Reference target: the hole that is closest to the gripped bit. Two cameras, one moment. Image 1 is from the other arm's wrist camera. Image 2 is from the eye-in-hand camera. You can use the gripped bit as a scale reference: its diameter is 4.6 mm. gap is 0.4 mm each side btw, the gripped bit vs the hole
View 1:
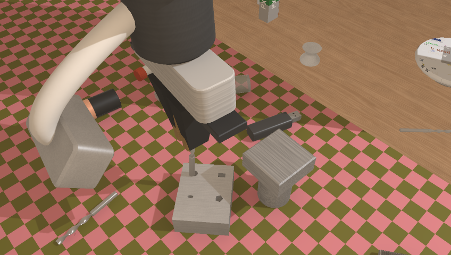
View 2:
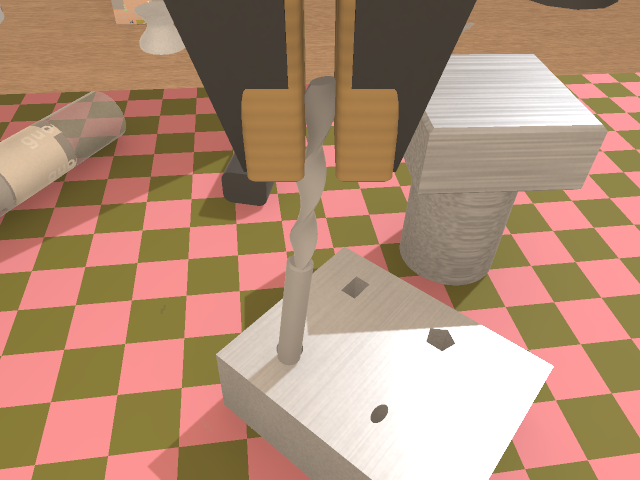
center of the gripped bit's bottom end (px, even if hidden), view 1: (191, 174)
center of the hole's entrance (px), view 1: (194, 173)
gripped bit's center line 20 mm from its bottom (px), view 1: (191, 160)
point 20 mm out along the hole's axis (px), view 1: (192, 158)
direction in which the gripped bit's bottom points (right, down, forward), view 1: [-0.07, 0.64, 0.76]
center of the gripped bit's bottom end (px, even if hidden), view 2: (288, 357)
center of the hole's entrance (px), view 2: (289, 348)
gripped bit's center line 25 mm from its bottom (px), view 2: (300, 264)
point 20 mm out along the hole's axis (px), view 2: (289, 281)
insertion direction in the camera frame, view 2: [-0.04, 0.74, 0.67]
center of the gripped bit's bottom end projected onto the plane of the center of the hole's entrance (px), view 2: (288, 358)
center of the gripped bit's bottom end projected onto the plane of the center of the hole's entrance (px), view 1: (191, 174)
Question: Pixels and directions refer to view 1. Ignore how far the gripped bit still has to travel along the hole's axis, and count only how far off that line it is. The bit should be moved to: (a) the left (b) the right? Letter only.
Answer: b
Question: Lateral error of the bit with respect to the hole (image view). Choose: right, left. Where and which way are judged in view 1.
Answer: Left
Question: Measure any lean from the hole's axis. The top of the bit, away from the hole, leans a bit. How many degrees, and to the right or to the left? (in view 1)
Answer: 5° to the right
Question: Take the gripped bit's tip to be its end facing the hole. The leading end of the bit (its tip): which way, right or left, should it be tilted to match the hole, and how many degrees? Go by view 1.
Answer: Right, 5°
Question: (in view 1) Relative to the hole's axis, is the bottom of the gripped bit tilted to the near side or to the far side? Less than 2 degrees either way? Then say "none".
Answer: far side
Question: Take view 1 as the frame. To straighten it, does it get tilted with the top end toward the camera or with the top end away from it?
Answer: Top away
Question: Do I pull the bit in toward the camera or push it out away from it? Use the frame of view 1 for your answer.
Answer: Push it out away from the camera, 0.9 mm.
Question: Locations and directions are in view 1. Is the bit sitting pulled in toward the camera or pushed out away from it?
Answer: Pulled in toward the camera, 0.9 mm.
